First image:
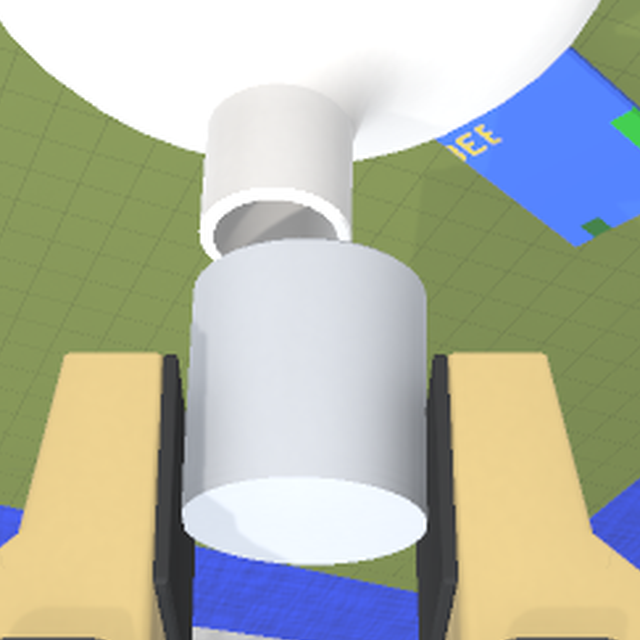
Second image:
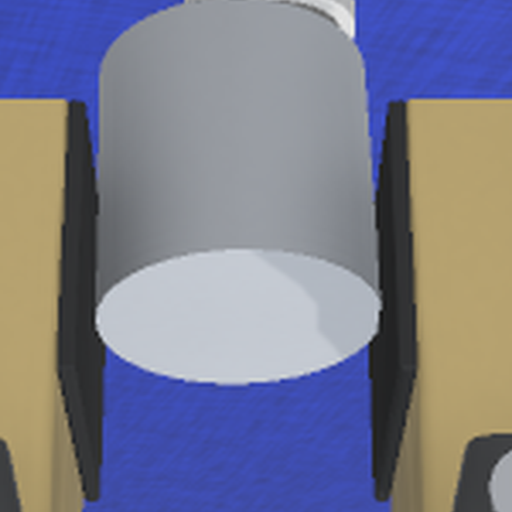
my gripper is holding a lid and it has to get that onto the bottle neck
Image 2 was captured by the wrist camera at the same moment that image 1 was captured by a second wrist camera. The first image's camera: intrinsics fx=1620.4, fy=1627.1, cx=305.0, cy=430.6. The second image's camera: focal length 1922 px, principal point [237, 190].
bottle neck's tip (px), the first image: [275, 239]
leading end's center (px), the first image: [309, 294]
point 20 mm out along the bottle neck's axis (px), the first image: [264, 481]
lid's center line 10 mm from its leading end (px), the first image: [306, 422]
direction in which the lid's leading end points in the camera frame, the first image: [0.03, -0.91, 0.40]
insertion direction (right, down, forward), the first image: [0.03, -0.86, 0.52]
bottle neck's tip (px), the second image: [270, 35]
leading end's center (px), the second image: [231, 74]
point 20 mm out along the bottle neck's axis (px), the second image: [281, 325]
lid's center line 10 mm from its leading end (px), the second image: [235, 210]
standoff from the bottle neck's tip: 4 mm
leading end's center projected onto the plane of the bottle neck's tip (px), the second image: [230, 23]
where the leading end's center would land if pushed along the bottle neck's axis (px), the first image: [311, 253]
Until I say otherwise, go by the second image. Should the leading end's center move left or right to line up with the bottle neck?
right
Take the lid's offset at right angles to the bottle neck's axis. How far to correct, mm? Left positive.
-3 mm
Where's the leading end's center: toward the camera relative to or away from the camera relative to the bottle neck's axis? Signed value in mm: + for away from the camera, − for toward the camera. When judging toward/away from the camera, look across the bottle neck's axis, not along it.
-2
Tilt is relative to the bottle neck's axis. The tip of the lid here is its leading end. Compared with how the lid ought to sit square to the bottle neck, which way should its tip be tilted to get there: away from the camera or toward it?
Toward it
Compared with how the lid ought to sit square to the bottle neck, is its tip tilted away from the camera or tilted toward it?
Away from the camera
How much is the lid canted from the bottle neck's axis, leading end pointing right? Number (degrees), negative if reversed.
0
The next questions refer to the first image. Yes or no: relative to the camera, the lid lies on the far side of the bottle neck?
Yes
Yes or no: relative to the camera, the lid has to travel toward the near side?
Yes
